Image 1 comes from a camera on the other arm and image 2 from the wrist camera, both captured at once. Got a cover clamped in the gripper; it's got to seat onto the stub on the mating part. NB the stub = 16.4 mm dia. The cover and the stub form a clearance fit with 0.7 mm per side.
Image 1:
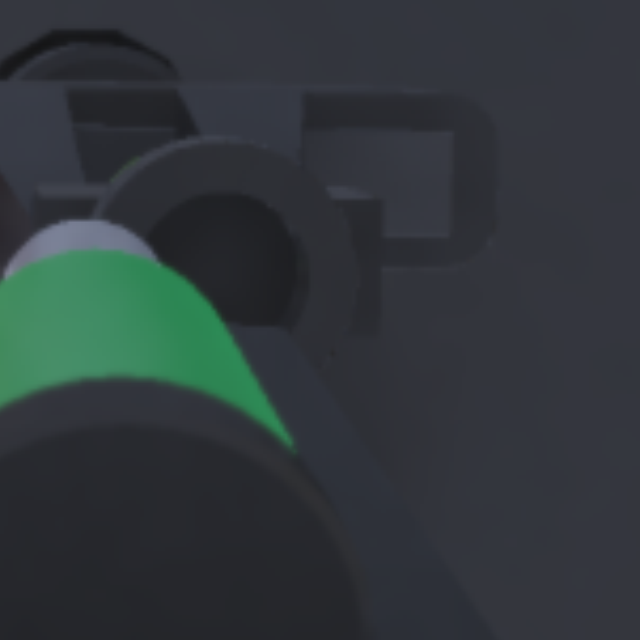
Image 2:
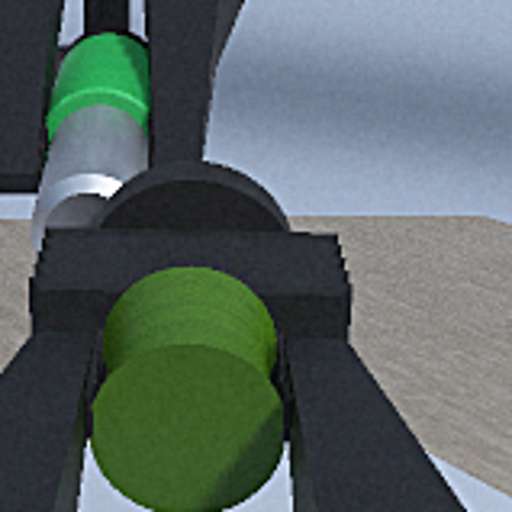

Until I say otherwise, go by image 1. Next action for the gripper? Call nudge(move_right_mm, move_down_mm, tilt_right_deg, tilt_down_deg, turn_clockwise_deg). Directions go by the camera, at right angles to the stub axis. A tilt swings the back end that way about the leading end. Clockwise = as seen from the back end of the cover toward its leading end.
nudge(-13.9, 1.3, 2, 0, 0)
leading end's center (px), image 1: (222, 280)
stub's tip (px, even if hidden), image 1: (84, 301)
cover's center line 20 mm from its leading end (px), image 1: (198, 254)
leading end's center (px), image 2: (191, 259)
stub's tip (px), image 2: (88, 235)
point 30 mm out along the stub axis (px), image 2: (77, 327)
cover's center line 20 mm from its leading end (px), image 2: (190, 321)
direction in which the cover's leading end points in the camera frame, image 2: [0.01, -0.40, 0.92]
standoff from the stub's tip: 5 mm
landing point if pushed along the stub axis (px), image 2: (190, 246)
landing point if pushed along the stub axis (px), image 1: (227, 287)
